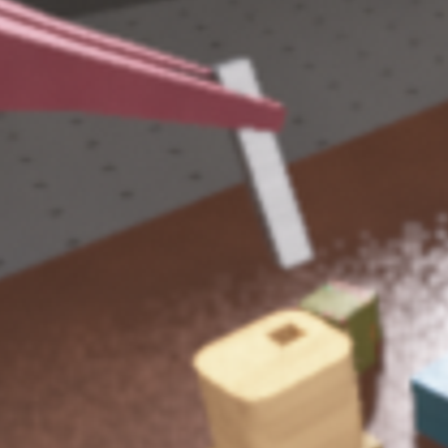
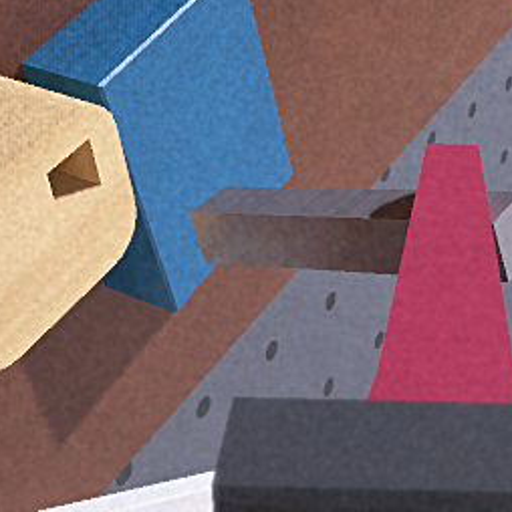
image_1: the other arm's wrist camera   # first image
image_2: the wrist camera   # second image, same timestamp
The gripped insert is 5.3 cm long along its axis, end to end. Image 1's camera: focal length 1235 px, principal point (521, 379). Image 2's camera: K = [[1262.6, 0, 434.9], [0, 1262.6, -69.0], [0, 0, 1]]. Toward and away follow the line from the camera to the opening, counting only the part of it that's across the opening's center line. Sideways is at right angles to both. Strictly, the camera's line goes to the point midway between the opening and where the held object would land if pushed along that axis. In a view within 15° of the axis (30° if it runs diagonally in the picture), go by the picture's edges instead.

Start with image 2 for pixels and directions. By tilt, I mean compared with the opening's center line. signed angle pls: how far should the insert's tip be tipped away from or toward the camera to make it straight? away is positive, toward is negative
-13°
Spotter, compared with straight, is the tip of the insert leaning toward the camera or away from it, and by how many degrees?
Away from the camera, 13°
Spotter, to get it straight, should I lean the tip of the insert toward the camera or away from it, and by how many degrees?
Toward the camera, 13°
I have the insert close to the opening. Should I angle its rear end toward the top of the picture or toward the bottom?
Bottom
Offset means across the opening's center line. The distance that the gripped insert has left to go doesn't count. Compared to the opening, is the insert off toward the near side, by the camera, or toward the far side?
Toward the far side, 5.1 mm.
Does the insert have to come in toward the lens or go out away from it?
in
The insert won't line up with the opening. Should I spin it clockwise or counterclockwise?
Spin it 9° counterclockwise.
